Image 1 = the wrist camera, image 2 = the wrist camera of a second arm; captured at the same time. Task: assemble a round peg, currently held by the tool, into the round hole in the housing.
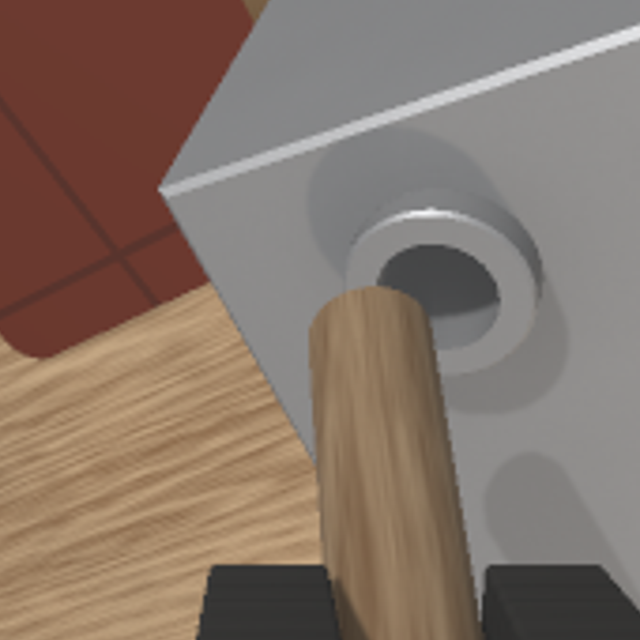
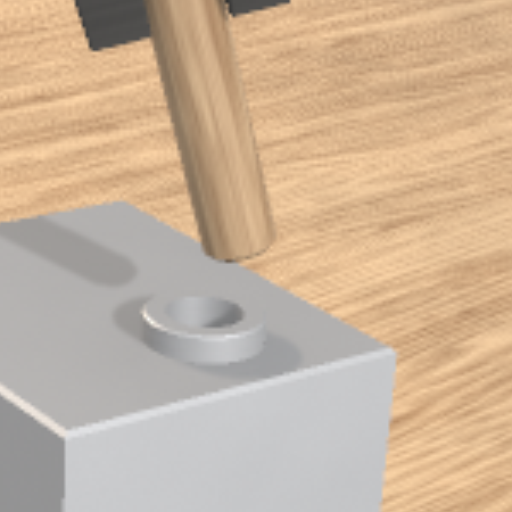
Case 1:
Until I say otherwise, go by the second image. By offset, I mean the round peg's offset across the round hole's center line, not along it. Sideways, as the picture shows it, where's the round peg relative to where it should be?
Too far right

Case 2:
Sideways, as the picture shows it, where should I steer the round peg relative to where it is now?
Further left

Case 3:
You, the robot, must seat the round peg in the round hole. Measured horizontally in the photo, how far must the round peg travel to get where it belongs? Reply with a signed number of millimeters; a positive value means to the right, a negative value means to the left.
-4.7 mm

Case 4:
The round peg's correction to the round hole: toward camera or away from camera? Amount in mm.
Away from camera, 2.5 mm.

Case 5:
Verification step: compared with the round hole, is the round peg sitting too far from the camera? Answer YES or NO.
NO

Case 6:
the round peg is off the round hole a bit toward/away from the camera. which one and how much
toward, 2.5 mm

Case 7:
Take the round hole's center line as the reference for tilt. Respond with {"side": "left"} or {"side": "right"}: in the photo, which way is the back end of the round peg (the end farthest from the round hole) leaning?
{"side": "left"}

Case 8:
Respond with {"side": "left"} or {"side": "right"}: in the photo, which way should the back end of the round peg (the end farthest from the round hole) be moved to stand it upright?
{"side": "right"}

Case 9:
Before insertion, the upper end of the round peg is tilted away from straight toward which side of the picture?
Left

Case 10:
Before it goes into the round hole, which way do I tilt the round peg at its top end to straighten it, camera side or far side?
Far side
